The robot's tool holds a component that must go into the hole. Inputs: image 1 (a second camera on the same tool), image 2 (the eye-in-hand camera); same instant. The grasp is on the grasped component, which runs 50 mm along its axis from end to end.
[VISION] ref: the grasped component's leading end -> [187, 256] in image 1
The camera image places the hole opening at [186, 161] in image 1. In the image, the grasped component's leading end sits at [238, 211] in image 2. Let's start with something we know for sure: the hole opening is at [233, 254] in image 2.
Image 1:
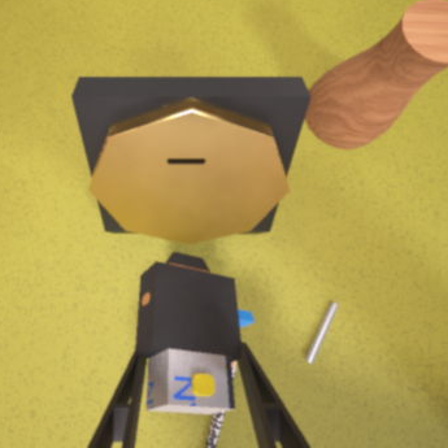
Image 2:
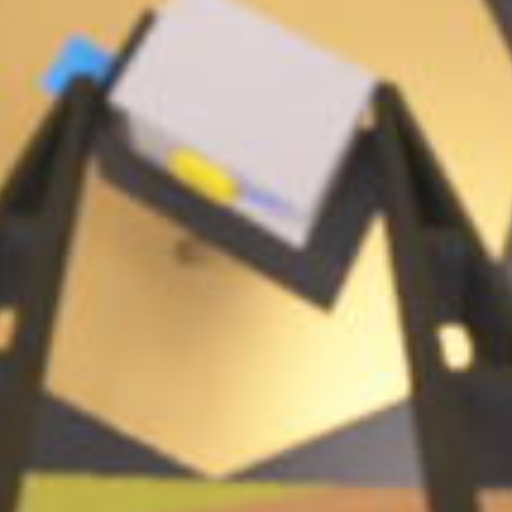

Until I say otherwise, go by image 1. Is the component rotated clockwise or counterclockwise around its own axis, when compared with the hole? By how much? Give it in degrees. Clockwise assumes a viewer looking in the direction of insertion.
Clockwise, 28°
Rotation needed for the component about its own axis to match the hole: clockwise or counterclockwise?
Counterclockwise
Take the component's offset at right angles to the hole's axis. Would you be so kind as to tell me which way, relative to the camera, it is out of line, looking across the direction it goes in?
Toward the camera
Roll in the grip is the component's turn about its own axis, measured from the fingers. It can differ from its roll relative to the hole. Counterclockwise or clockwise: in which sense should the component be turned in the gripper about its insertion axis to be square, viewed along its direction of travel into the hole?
Counterclockwise
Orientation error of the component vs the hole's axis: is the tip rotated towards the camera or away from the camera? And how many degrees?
Towards, 5°
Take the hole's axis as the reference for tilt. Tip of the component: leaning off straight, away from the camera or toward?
Toward
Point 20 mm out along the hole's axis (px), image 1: [186, 191]
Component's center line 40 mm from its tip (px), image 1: [189, 372]
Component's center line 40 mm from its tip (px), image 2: [242, 118]
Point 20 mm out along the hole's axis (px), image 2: [234, 236]
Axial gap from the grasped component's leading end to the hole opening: 55.4 mm
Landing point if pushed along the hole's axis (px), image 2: [234, 265]
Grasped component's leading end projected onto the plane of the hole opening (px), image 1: [186, 158]
